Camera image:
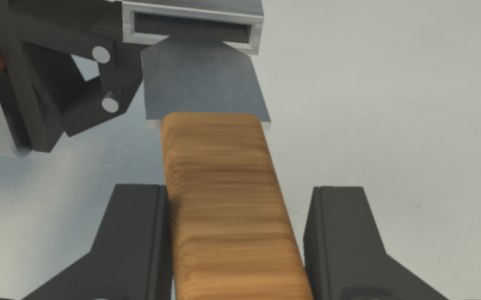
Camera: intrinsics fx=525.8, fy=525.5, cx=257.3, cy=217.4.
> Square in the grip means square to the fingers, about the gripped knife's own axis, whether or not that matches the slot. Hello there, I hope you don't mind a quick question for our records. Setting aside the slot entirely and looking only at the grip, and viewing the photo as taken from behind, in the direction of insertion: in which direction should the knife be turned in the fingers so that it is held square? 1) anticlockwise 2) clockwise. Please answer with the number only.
1
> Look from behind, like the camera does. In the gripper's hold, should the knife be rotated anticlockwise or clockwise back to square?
It should be rotated anticlockwise by 8 degrees.
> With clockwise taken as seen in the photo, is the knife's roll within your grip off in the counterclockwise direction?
No
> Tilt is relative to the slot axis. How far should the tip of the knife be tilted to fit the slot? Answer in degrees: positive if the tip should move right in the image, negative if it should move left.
+6°
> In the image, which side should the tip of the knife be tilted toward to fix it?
Right
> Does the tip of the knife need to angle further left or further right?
Further right
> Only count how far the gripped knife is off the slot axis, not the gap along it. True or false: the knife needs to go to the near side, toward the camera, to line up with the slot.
True
